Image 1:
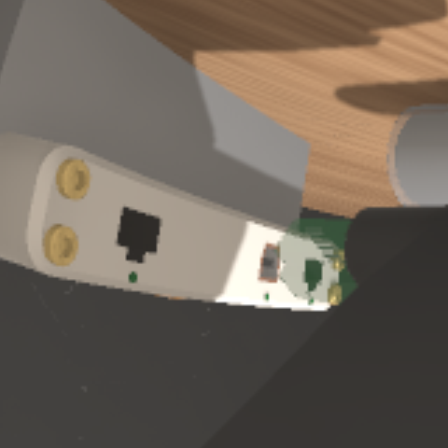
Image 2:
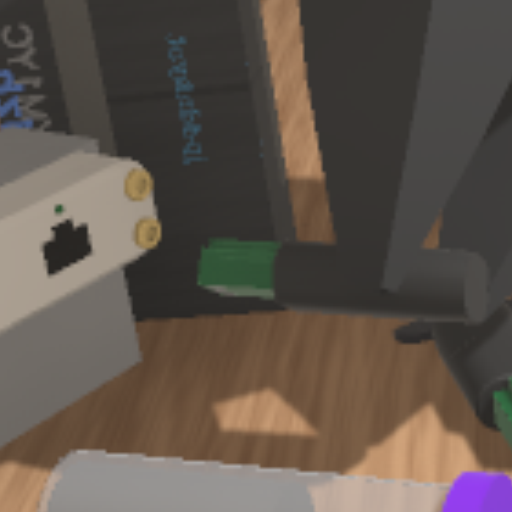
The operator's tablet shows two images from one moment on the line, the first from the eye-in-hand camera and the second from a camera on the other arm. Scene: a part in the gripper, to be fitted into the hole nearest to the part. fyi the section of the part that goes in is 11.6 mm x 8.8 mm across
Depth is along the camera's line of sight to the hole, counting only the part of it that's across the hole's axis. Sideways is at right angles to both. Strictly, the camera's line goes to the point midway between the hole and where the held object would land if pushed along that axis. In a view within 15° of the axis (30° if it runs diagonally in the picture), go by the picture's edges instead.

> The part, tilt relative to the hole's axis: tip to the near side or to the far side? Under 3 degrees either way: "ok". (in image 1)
far side
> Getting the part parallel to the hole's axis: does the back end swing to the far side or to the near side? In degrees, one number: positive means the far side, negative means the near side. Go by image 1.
+20
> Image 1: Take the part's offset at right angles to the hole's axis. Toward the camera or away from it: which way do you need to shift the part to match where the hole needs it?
Away
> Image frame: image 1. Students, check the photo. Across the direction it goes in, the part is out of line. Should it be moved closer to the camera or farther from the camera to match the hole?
Farther
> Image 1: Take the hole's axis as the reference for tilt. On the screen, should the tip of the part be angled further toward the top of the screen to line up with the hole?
Yes
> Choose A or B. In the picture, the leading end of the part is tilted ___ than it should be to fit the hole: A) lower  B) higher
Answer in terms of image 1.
A
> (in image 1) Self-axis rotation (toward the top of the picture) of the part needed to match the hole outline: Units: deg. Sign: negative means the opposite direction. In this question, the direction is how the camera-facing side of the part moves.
-35
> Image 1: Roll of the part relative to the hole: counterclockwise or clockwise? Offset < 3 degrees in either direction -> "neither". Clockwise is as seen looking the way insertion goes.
clockwise
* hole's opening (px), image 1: (139, 231)
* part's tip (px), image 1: (303, 260)
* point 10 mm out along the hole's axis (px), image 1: (184, 241)
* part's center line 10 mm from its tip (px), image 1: (353, 263)
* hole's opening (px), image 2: (67, 249)
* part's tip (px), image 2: (211, 271)
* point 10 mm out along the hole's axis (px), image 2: (102, 257)
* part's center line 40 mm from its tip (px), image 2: (426, 284)
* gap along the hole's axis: 34.6 mm
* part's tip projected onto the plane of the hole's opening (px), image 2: (83, 243)
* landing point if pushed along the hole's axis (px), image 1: (126, 224)
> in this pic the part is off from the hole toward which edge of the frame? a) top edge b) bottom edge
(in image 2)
a
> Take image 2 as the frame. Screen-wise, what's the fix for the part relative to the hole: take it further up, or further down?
Take it further down on the screen.
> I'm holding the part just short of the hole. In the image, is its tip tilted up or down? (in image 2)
Down
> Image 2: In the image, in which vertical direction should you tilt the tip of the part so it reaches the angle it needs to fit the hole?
Up
